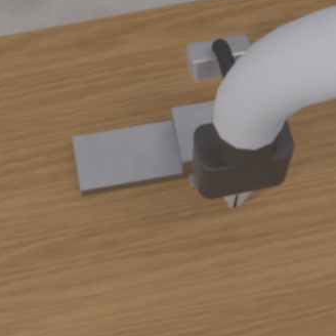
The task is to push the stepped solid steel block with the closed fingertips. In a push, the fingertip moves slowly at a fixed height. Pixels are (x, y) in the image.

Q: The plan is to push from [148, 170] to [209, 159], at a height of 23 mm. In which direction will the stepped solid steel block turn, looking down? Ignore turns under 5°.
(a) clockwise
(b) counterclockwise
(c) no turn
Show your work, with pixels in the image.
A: In the image, it goes mostly right.
The center of mass is at [167, 147].
The push's line passes below the center of mass.
Pushing right, below the center of mass, turns it counterclockwise.
Answer: b
